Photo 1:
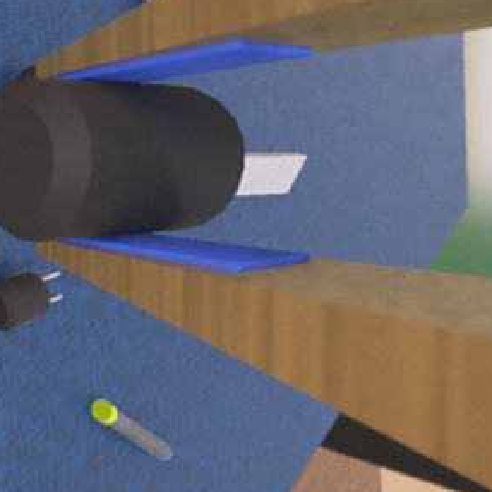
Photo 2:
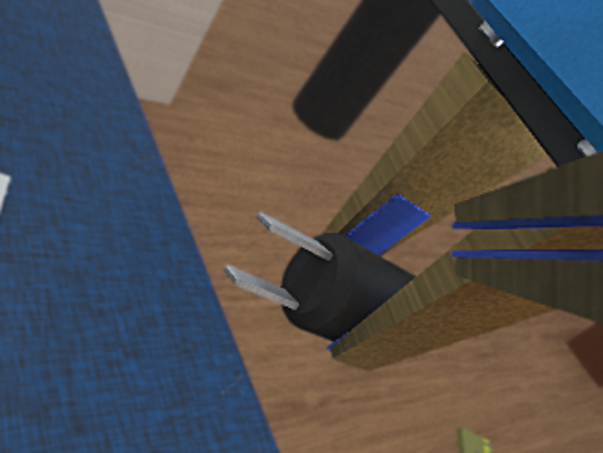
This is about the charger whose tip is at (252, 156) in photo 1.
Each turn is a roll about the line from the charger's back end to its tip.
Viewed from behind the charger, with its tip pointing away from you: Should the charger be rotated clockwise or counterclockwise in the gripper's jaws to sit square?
counterclockwise
